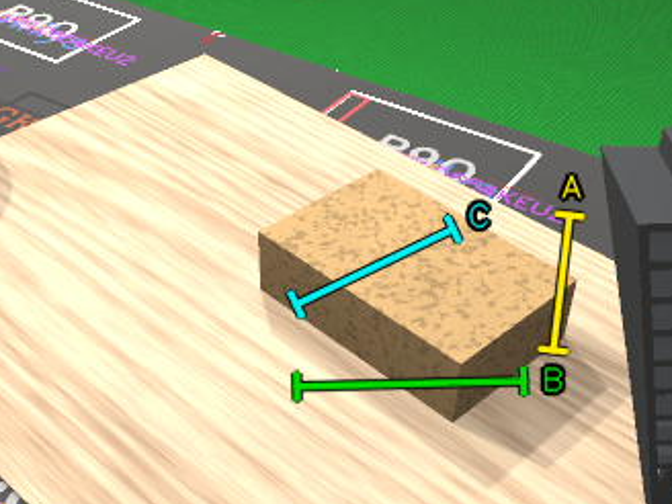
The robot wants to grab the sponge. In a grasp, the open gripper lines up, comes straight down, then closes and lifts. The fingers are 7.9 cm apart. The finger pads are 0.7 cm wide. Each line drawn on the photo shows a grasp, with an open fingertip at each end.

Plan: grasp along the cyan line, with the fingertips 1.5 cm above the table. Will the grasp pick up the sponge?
Yes
